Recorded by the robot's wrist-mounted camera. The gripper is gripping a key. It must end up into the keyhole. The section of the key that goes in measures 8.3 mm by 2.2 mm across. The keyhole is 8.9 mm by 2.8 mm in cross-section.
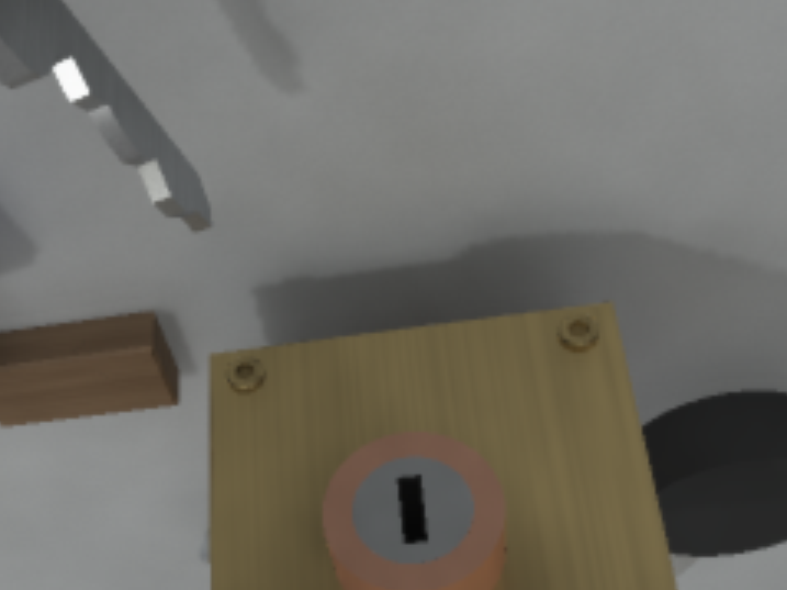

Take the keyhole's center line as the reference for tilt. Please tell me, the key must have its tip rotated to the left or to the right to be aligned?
To the left.

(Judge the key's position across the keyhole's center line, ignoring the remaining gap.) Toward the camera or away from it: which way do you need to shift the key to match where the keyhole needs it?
Toward

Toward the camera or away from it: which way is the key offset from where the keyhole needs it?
Away

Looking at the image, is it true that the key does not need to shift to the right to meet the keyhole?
No

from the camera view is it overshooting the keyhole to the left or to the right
to the left

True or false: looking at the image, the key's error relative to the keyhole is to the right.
False
